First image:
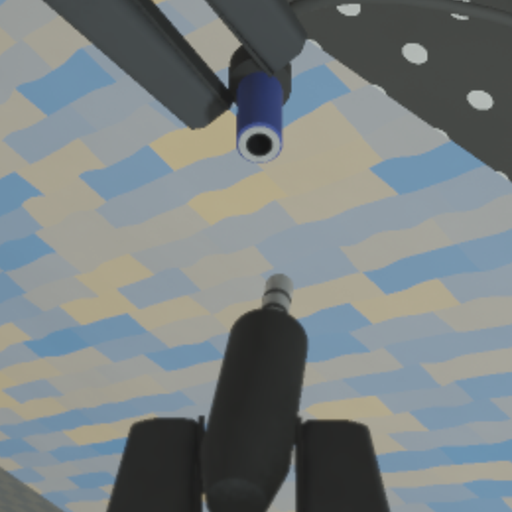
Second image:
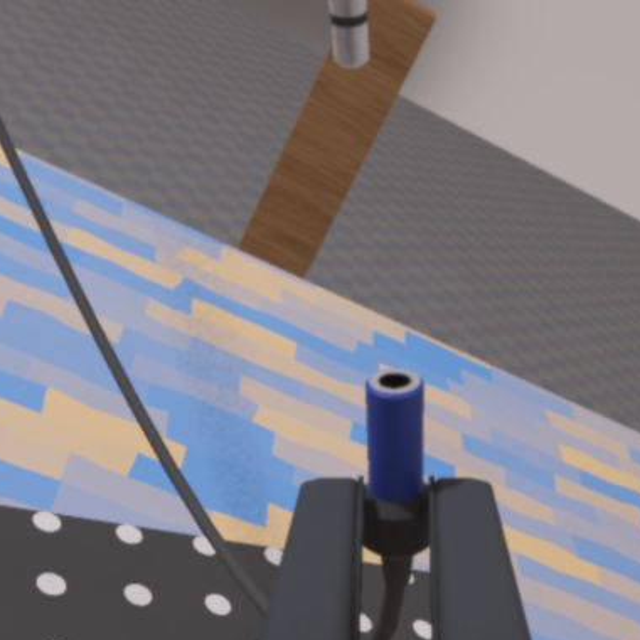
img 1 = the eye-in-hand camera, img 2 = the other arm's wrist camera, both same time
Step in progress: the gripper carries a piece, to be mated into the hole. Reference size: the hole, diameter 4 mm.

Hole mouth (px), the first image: [259, 144]
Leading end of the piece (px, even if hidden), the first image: [280, 284]
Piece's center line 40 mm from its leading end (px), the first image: [240, 480]
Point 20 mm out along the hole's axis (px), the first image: [258, 225]
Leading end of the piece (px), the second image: [352, 63]
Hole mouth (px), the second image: [394, 381]
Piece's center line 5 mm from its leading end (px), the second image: [348, 12]
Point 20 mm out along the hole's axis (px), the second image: [392, 217]
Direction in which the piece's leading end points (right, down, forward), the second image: [0.04, 0.72, 0.69]
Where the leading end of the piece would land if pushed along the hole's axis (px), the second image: [362, 382]
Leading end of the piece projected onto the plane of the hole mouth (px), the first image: [278, 129]

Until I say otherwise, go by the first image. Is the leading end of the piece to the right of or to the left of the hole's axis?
Right

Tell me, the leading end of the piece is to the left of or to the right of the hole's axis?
Right

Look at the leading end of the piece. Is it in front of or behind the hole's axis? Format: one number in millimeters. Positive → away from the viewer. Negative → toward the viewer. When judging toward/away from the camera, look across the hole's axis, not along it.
-2.6

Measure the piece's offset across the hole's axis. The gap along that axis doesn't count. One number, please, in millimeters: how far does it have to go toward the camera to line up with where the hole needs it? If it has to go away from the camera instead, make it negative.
-2.6 mm

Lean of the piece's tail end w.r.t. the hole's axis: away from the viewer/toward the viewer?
Toward

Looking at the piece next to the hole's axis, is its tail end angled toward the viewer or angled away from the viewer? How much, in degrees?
Toward, 10 degrees
